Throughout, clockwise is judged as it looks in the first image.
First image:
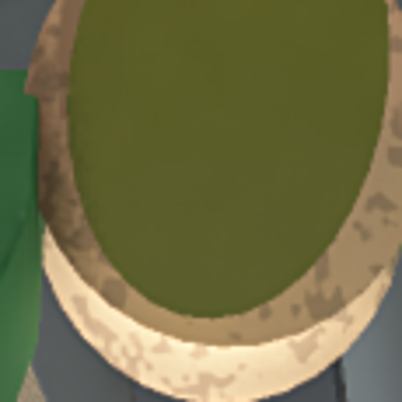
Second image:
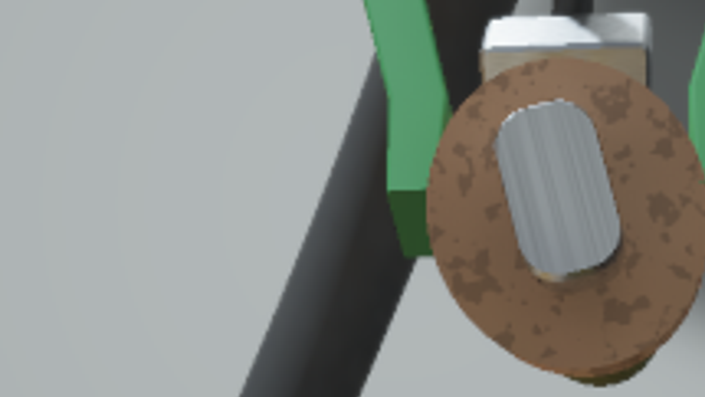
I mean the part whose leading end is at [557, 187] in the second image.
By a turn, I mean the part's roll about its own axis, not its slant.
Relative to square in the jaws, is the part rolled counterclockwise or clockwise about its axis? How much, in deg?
Clockwise, 13 deg

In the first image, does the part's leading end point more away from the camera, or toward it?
Away

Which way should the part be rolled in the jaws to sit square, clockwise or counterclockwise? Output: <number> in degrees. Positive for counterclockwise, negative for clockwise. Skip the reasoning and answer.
13
